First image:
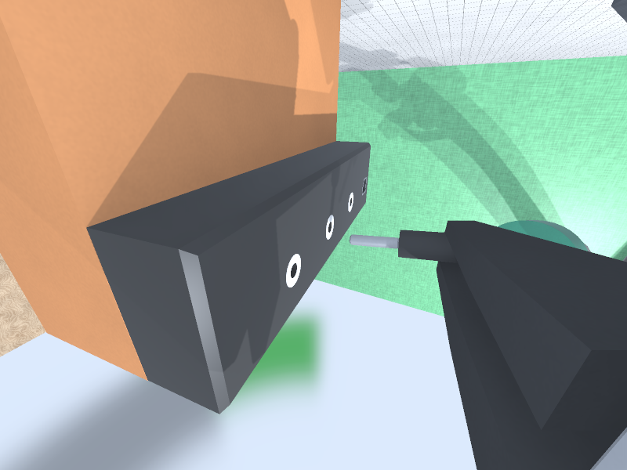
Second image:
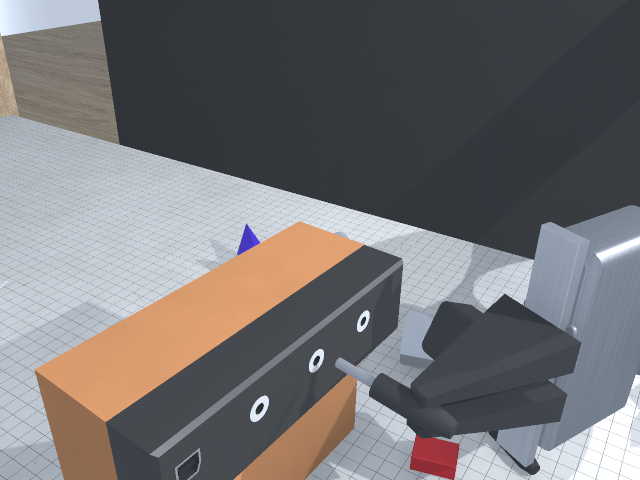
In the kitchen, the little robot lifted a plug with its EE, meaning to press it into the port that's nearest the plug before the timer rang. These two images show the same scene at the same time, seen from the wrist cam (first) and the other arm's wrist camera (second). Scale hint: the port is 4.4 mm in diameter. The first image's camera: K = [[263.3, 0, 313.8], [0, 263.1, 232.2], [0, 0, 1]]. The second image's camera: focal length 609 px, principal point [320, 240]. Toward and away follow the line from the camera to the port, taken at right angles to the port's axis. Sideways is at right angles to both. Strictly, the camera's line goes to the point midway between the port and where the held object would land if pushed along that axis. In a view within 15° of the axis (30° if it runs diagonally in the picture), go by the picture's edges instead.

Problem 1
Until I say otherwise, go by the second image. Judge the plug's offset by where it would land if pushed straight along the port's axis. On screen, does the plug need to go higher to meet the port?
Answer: No
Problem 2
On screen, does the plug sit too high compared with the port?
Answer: Yes
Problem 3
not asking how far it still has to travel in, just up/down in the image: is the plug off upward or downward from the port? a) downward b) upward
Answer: b
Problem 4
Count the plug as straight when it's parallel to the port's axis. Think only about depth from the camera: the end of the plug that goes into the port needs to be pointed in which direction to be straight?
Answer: Away from the camera
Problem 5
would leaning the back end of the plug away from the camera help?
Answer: no
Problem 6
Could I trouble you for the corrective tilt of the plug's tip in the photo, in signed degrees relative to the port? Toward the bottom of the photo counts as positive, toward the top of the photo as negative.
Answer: +4°
